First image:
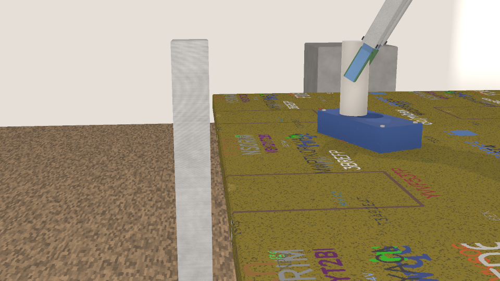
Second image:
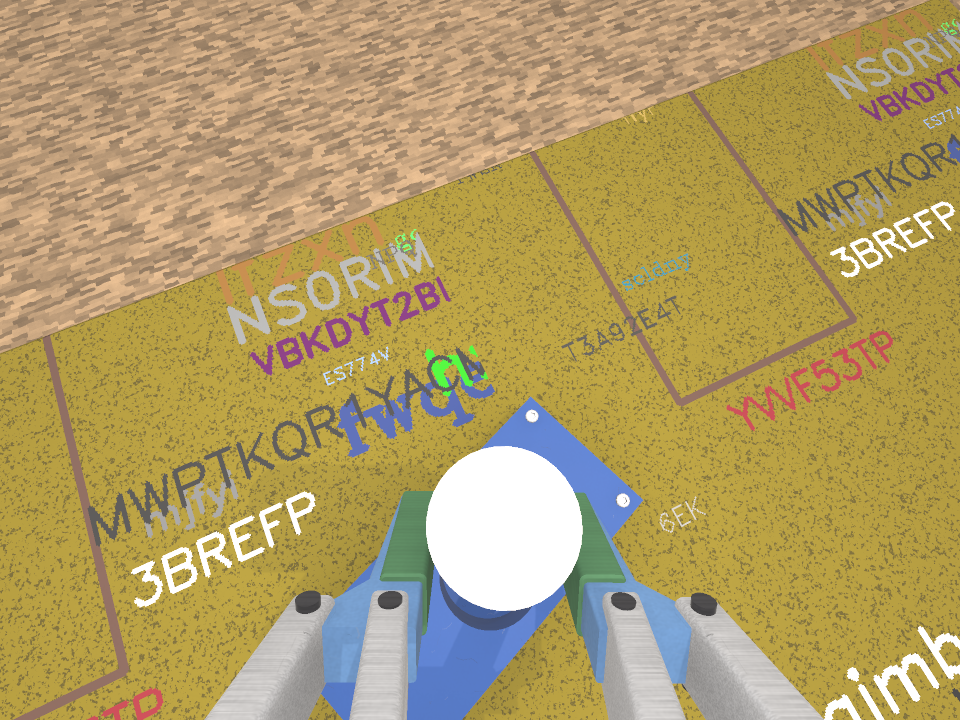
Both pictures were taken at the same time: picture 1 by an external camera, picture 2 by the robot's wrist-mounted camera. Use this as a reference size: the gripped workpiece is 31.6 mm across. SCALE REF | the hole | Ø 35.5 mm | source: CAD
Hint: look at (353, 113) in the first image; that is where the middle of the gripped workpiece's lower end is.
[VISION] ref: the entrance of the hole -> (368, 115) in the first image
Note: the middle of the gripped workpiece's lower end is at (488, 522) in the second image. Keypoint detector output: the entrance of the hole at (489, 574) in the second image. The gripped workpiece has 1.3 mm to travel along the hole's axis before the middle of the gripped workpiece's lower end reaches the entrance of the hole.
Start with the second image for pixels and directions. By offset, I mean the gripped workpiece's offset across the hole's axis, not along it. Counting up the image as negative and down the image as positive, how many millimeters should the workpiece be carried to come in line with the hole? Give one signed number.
+17.3 mm
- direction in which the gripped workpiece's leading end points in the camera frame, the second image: [-0.02, 0.30, 0.95]
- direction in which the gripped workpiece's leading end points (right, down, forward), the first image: [0.00, 0.97, 0.23]
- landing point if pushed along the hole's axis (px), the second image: (488, 522)
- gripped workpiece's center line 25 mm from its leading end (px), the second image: (491, 522)
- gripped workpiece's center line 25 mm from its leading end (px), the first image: (354, 92)
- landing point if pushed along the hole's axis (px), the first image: (353, 114)
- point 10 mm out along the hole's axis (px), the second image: (491, 577)

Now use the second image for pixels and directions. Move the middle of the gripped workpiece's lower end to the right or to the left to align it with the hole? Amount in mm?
0.4 mm right
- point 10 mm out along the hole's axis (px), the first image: (368, 107)
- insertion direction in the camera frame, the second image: [-0.02, 0.30, 0.95]
